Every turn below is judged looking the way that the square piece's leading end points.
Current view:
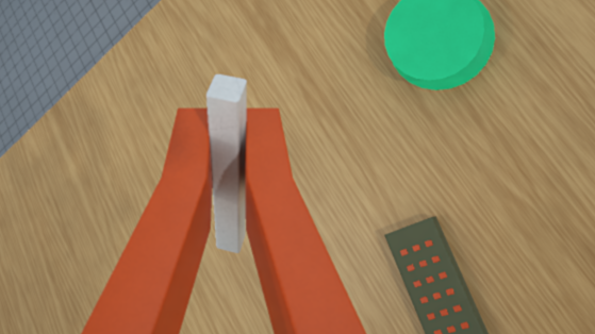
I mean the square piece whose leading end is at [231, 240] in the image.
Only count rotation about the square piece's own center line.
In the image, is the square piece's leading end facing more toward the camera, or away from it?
Away
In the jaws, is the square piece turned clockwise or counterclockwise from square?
Clockwise
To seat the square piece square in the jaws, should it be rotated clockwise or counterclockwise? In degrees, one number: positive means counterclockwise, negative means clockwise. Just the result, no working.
16
